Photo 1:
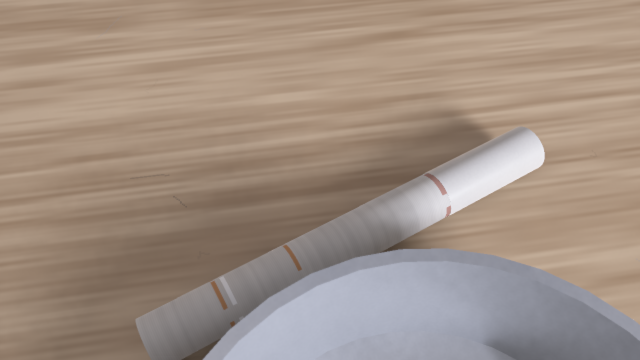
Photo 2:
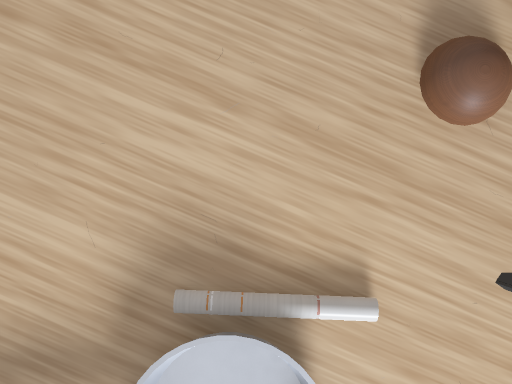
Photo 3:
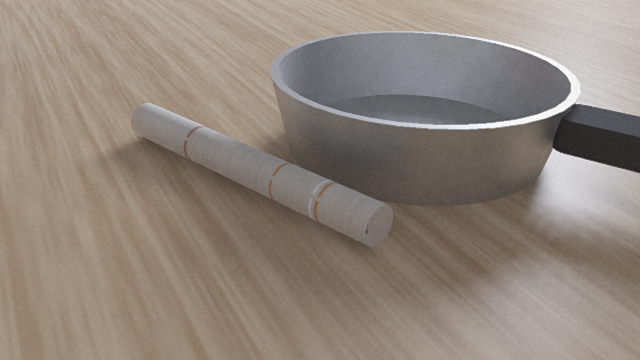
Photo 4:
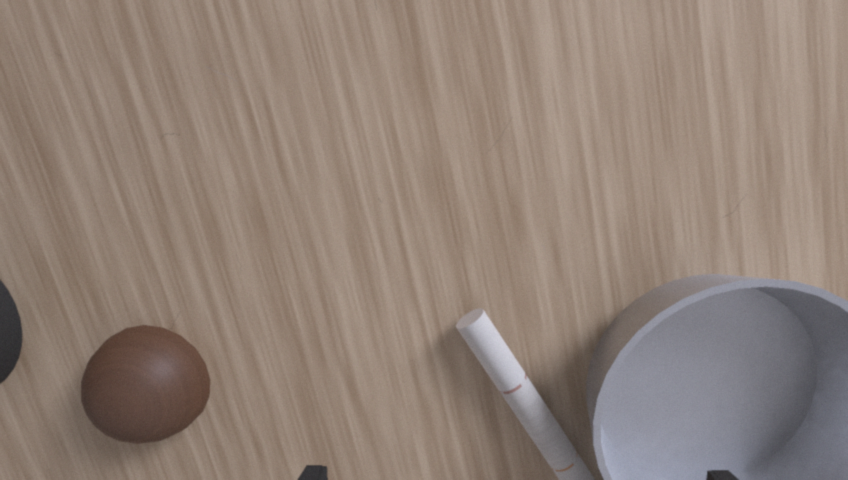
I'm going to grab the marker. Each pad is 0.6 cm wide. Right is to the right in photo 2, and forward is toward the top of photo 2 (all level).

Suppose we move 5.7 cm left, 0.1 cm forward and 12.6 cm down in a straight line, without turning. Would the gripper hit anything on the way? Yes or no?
Yes
